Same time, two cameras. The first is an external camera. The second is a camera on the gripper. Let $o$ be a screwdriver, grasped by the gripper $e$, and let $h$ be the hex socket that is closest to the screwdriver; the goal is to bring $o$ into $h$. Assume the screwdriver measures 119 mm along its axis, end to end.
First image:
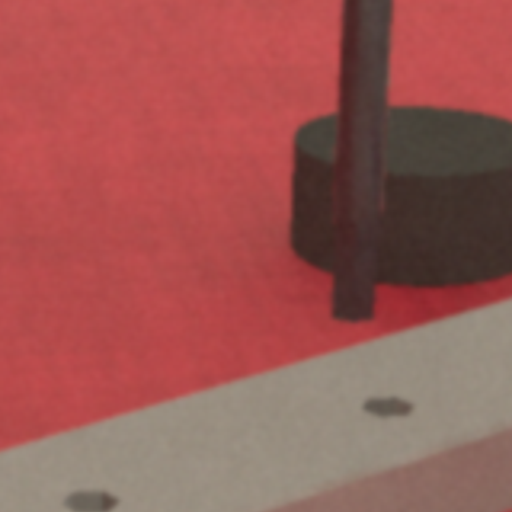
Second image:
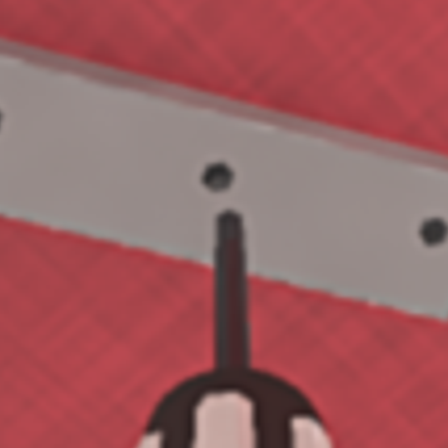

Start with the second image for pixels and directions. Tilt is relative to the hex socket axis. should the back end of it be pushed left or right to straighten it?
right
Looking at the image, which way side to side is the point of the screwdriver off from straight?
Right
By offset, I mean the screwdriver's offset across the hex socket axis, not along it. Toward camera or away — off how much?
4.0 mm away from the camera.
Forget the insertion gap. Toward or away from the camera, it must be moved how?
Toward the camera
